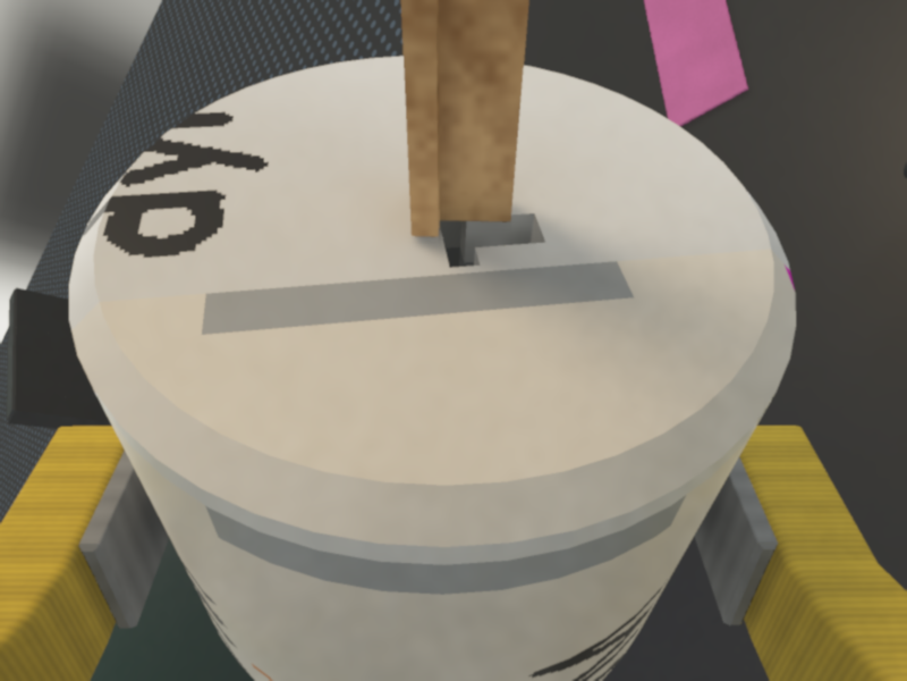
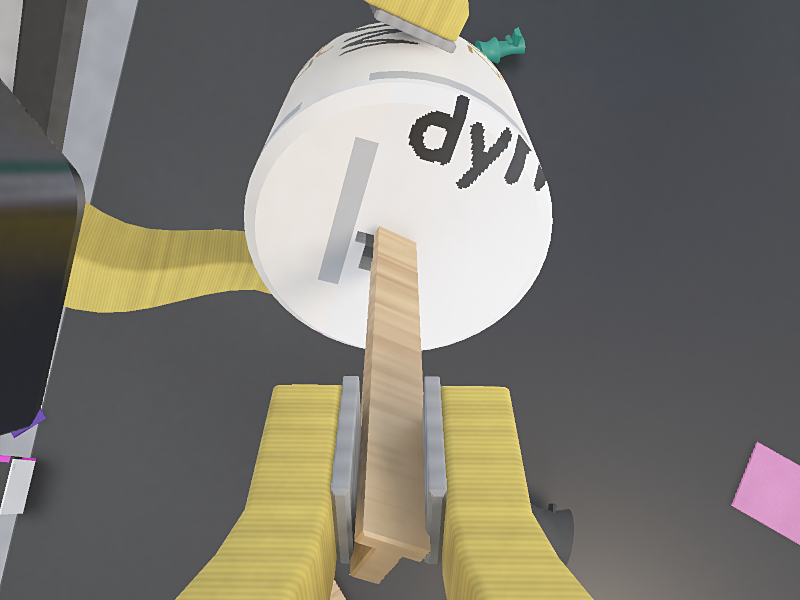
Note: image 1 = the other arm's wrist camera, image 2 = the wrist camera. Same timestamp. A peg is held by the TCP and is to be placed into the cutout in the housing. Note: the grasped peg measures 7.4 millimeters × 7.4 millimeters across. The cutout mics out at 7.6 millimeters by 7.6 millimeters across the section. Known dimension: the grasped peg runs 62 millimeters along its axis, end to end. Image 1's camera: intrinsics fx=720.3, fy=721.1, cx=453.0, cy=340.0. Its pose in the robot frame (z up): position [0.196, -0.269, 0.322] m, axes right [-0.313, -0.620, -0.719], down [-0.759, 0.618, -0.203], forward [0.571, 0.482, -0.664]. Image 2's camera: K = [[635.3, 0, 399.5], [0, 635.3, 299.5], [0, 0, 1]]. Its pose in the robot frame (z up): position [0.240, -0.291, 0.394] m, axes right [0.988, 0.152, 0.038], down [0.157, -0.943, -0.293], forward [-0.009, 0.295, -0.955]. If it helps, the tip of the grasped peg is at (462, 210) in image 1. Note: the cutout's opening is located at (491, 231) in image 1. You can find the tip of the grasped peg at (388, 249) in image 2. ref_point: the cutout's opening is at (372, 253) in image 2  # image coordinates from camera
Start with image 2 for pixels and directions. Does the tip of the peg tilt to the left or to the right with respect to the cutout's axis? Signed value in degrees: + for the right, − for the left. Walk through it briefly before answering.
Tip at (388, 249)
50 mm back along its center line: (382, 466)
If it were straight, that would be at (379, 474)
The difference has a component of 2.5 px to the right
At about 8.58 px/mm, that's 2.5 / 8.58 = 0.3 mm
Its back end leans asin(0.3 / 50) = 0° that way
=> 0
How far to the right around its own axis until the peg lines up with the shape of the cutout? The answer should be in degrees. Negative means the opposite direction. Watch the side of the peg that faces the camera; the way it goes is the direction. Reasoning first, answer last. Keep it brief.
Across its tip, its midline runs from (370, 241) to (406, 257)
Matched to the cutout, that would run from (368, 244) to (408, 254)
So it's rolled about 11° to the right
=> -11
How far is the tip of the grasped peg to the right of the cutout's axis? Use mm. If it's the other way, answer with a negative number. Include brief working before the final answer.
Tip at (388, 249), cutout at (372, 253)
Gap along the axis ≈ 0.3 mm
Pushed straight in, it lands at (388, 248)
Its miss has a component of 15.5 px to the right
Scale that way ≈ 5.51 px/mm
Offset = 15.5 / 5.51 = 2.8 mm
=> 2.8
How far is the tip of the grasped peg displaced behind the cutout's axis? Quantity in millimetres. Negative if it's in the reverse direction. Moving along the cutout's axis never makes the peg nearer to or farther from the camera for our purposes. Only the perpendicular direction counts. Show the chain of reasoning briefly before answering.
Image 2: tip at (388, 249), cutout at (372, 253)
Image 1: tip at (462, 210), cutout at (491, 231)
Let g be the gap along the axis, d the offset away from image 2's camera, and s the offset to the right in image 2
s ≈ 2.8 mm
In image 2 it looks -1.0 mm out along the axis: 0.53 g + 0.85 d - 0.02 s = -1.0
In image 1 it looks 1.4 mm out along the axis: 0.79 g + 0.28 d + 0.55 s = 1.4
Solving: g = 0.3 mm, d = -1.3 mm
=> -1.3
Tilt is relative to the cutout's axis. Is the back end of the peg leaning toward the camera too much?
Yes
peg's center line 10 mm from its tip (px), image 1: (465, 89)
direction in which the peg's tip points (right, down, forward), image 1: [-0.01, 0.68, 0.73]
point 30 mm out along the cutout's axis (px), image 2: (364, 364)
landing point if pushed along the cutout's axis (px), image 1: (462, 212)
